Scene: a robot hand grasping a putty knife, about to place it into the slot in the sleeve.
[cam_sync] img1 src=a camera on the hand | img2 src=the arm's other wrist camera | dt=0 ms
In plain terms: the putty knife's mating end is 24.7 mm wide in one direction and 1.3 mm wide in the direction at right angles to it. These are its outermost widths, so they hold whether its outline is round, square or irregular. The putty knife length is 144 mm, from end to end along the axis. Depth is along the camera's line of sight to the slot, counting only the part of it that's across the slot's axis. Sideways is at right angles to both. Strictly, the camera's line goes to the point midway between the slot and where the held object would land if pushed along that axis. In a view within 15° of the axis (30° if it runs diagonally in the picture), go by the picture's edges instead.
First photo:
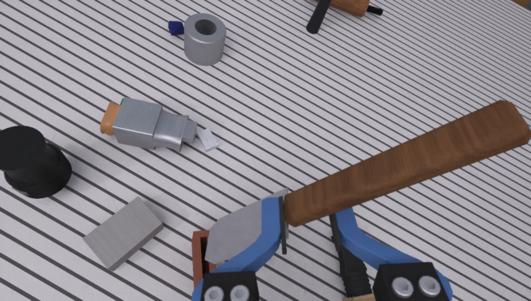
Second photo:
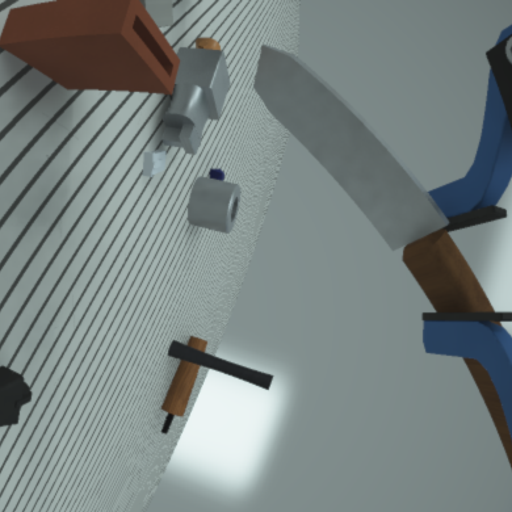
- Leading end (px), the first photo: [207, 243]
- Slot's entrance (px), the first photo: [205, 260]
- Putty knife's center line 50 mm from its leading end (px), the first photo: [277, 216]
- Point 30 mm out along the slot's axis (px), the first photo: [208, 252]
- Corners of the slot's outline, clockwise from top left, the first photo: [200, 237], [207, 236], [210, 284], [203, 285]
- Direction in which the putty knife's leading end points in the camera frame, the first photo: [-0.73, 0.42, 0.54]
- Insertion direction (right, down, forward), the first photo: [-0.24, 0.45, 0.86]
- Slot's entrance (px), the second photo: [155, 48]
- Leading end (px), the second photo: [258, 66]
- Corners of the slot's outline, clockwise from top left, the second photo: [136, 14], [173, 65], [170, 77], [132, 28]
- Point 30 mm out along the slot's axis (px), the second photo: [271, 59]
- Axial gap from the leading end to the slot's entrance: 26.1 mm
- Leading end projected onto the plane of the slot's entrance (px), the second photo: [161, 57]
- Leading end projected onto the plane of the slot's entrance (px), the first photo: [204, 251]

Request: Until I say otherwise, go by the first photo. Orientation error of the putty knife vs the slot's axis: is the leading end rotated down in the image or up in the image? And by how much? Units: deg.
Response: Down, 7.2 degrees

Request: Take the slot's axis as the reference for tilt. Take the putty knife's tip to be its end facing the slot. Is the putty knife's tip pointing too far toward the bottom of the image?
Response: Yes

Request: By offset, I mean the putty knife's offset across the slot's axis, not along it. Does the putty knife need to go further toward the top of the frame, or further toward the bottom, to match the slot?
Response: Further toward the bottom

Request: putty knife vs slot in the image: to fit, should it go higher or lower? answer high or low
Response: low

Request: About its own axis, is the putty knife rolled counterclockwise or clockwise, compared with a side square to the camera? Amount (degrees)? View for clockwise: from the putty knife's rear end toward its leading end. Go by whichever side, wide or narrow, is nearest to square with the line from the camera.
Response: Clockwise, 35.3 degrees

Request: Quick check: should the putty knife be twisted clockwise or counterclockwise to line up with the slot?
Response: counterclockwise

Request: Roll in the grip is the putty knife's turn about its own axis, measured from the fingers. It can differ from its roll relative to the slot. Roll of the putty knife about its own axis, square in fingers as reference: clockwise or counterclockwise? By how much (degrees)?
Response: Clockwise, 5.8 degrees

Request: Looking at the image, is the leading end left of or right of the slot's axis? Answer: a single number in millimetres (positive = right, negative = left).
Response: -0.8
